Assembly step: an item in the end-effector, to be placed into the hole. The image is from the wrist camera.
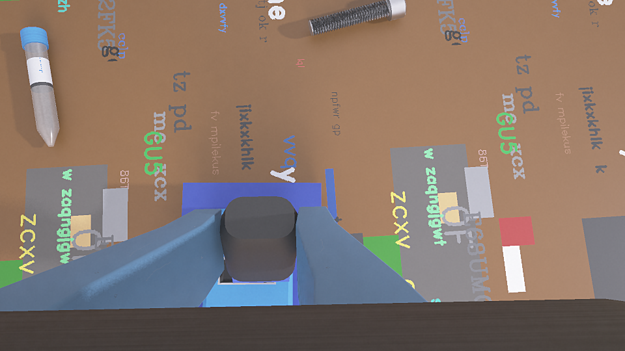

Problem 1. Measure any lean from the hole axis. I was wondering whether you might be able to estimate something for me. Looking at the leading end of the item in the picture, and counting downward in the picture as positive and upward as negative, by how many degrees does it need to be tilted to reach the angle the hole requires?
-21°
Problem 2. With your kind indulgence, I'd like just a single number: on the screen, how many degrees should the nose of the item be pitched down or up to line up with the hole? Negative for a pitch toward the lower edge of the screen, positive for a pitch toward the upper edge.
+21°
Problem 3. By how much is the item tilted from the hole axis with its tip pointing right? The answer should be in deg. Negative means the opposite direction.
-3
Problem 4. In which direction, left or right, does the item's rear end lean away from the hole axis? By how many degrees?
3° right
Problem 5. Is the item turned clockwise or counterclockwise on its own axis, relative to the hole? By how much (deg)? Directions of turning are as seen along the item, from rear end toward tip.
1° counterclockwise
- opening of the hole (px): [247, 267]
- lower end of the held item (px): [261, 268]
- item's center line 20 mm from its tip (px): [260, 246]
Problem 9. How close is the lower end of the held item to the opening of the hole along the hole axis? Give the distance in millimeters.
Can't tell exactly from nearly end-on: probably 0 to 16 mm. A look from the side would settle it.
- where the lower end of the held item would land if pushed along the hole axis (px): [263, 268]
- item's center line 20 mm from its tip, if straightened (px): [256, 269]
